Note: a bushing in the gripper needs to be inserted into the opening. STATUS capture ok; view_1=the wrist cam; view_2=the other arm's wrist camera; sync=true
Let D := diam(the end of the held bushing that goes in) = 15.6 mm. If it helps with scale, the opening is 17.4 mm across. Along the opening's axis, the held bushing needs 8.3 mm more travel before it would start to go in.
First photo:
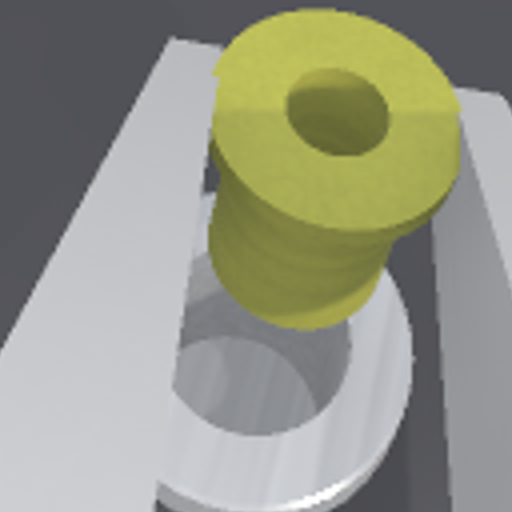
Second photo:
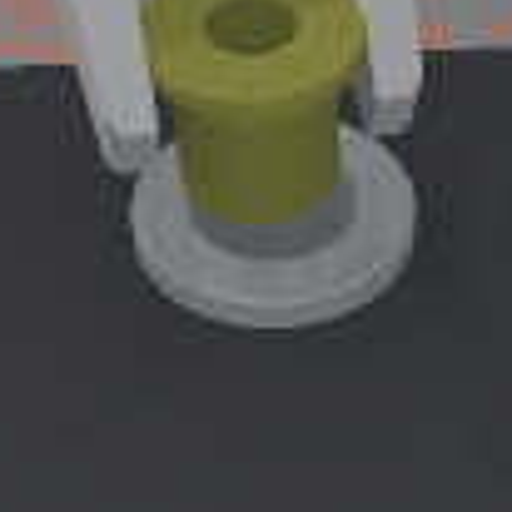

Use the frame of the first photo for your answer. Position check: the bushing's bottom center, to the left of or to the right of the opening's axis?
Right

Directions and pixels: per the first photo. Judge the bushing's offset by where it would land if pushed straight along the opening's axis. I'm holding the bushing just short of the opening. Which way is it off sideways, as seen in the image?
Right.

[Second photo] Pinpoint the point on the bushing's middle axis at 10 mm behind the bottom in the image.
[254, 90]

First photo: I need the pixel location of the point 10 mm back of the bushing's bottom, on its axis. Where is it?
[318, 172]

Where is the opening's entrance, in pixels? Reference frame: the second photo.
[273, 200]

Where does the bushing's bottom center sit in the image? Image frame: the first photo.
[296, 243]

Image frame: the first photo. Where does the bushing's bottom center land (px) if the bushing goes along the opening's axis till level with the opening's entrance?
[281, 294]

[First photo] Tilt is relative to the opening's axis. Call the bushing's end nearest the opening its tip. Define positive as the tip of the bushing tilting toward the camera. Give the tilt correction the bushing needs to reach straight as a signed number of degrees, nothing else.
-2

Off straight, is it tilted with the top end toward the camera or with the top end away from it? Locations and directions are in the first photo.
Top away

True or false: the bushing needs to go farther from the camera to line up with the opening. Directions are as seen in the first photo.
False

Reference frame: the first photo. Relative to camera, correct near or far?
Near

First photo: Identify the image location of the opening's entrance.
[254, 333]

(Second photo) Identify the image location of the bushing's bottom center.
[259, 167]

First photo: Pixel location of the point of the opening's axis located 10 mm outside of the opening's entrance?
[271, 270]

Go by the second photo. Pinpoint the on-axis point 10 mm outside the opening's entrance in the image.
[271, 125]

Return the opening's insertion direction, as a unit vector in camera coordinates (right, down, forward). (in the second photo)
[0.02, 0.76, 0.65]

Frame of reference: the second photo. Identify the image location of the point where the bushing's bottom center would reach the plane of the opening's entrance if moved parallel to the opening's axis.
[260, 229]
